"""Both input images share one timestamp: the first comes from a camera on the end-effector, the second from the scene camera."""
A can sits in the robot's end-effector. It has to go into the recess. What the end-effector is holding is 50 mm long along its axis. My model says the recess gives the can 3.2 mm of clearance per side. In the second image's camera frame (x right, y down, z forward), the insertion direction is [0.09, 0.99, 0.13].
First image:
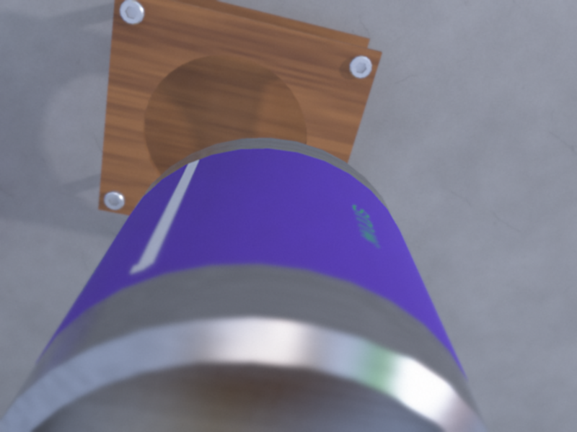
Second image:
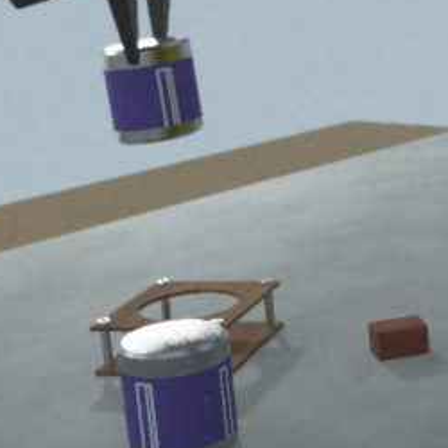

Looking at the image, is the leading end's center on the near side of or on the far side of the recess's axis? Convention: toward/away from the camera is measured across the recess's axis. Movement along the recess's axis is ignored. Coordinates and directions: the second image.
far side
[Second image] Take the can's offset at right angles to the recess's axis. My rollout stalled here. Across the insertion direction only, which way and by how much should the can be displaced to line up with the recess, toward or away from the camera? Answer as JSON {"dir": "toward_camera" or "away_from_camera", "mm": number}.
{"dir": "toward_camera", "mm": 15.8}
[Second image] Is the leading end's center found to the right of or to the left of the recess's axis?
left
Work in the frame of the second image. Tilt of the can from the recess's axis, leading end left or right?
right
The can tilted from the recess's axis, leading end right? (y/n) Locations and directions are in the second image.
yes
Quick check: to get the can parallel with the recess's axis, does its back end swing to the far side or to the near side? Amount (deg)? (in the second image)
0 degrees
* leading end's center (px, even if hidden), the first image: (263, 266)
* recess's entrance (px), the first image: (225, 138)
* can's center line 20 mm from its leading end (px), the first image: (259, 339)
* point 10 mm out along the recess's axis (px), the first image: (222, 149)
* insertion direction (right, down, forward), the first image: [-0.03, -0.47, 0.88]
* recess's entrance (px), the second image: (189, 304)
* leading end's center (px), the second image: (160, 135)
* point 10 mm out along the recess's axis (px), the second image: (187, 285)
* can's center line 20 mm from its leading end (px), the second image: (154, 98)
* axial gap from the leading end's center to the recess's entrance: 88.7 mm
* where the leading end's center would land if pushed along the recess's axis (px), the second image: (178, 297)
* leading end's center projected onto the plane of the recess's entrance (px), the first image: (268, 112)
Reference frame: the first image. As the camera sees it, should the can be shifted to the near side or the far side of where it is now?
the far side
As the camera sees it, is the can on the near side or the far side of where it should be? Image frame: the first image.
the near side
